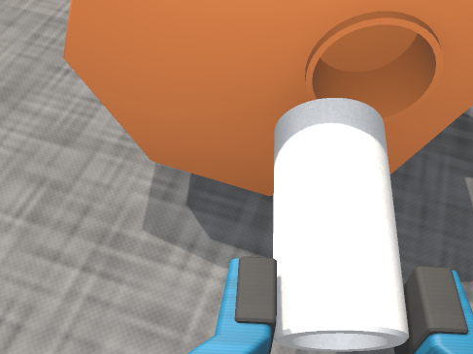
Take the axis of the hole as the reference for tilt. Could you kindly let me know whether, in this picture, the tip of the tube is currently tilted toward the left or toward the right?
The tip is tilted toward the right.

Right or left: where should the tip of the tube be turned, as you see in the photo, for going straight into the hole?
left

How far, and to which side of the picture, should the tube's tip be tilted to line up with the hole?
2° to the left

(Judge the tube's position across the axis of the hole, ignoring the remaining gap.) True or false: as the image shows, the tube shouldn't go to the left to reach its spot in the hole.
True

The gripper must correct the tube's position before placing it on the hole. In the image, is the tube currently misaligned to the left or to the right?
To the left

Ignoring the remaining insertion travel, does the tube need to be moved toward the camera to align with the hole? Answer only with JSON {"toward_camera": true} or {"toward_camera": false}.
{"toward_camera": true}

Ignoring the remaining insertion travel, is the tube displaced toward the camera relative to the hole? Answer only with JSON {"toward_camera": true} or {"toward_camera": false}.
{"toward_camera": false}

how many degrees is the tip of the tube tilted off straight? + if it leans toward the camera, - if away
+8°

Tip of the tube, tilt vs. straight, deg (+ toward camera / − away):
8°
